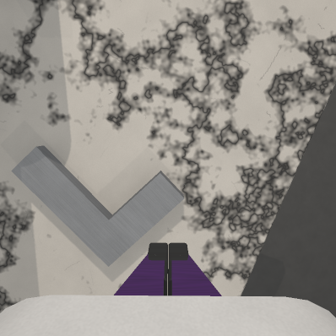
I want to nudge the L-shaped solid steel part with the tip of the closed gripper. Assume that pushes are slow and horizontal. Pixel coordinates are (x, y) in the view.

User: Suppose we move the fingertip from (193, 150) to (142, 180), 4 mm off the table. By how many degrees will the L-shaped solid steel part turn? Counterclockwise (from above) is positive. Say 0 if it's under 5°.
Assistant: 0
